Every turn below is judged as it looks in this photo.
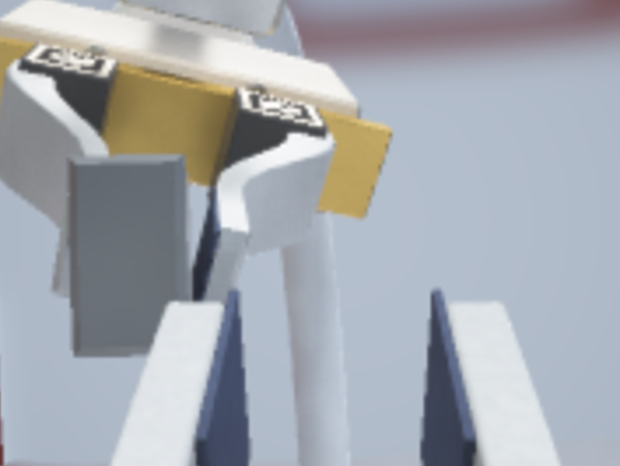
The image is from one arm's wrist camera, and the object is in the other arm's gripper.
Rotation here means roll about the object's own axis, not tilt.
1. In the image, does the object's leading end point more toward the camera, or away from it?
Toward
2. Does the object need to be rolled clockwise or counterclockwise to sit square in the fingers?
Clockwise
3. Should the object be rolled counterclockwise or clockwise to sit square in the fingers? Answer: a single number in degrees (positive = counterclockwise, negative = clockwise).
-13
